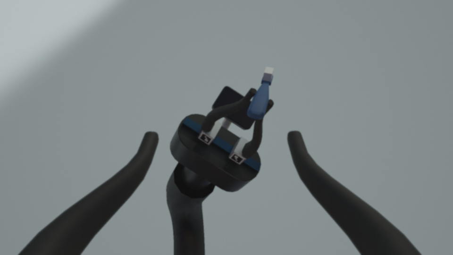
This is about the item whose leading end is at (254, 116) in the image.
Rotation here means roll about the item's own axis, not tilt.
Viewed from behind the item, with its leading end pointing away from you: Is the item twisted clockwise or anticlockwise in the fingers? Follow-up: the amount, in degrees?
24° clockwise

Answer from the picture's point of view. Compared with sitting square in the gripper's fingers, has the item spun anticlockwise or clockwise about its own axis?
Anticlockwise

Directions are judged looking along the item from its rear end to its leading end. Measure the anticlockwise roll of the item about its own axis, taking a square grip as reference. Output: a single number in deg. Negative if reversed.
-24
